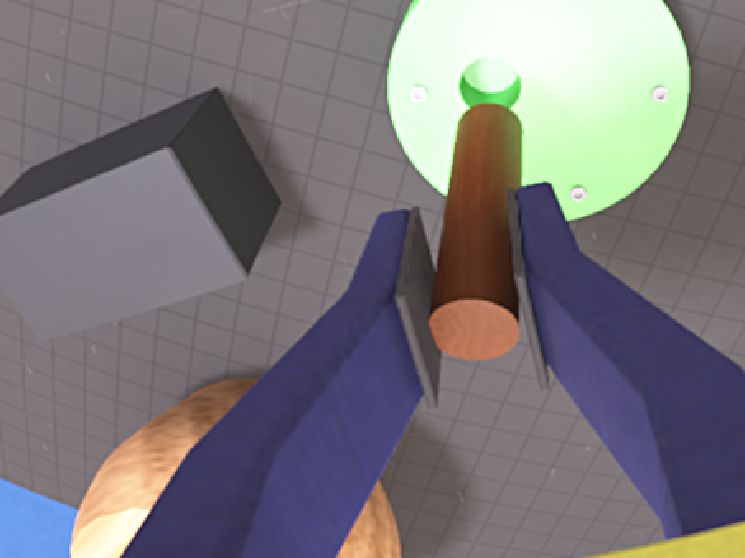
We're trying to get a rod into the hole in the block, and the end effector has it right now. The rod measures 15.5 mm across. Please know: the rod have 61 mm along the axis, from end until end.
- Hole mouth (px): [490, 86]
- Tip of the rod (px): [489, 131]
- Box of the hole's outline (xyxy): [458, 56, 521, 115]
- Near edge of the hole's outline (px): [490, 56]
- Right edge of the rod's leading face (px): [523, 132]
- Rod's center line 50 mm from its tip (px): [477, 287]
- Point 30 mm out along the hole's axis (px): [488, 136]
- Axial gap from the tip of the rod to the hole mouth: 26.0 mm
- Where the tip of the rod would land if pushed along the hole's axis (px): [490, 89]
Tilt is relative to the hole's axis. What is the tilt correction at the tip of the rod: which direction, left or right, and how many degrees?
Left, 2°
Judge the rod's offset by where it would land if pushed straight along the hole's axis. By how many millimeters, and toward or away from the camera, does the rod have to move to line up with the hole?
0.7 mm toward the camera.
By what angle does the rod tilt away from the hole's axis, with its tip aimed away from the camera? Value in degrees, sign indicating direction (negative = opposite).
-10
